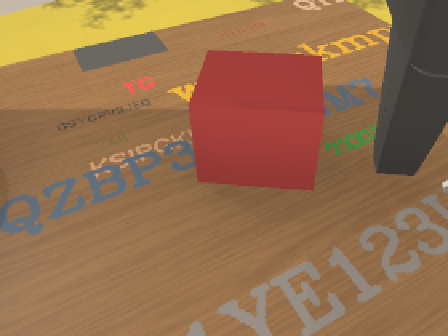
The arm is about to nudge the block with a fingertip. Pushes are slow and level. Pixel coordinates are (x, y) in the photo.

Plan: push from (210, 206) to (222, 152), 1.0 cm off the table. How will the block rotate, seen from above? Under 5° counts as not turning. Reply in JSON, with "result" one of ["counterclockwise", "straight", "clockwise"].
{"result": "clockwise"}
